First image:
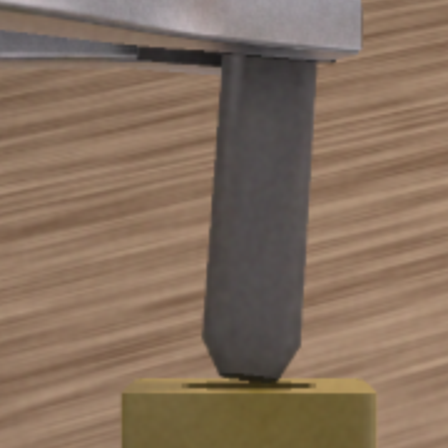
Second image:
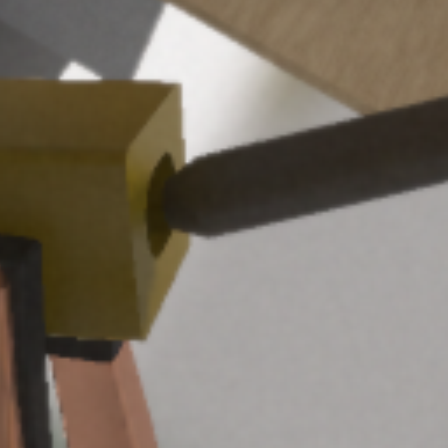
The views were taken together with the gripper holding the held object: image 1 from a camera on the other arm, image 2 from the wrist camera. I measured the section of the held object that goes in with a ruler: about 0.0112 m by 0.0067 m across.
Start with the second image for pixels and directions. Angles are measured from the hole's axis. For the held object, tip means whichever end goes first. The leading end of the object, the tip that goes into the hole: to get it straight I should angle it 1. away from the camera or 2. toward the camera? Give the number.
2

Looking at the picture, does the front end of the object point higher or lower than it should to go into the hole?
lower
